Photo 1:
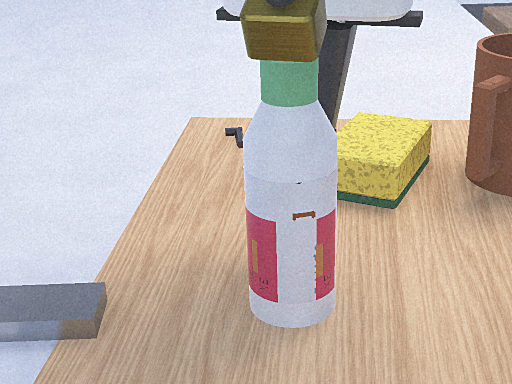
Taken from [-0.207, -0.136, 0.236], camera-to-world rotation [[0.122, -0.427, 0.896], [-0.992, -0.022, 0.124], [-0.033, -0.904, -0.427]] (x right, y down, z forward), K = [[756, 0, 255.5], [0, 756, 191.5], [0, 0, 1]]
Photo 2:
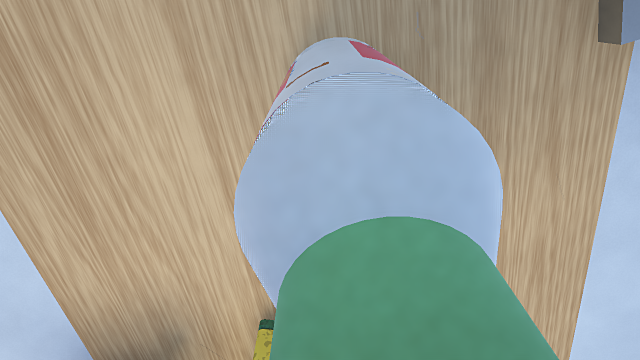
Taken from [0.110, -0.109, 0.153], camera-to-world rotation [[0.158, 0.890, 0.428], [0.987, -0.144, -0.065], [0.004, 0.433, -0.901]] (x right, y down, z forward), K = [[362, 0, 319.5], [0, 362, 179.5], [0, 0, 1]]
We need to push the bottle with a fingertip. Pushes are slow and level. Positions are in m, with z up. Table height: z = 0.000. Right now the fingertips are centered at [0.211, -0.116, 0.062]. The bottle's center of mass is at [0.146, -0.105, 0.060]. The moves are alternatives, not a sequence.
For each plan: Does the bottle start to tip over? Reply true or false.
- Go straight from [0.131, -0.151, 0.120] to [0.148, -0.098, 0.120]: true
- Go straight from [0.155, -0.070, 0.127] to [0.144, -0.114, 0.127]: true
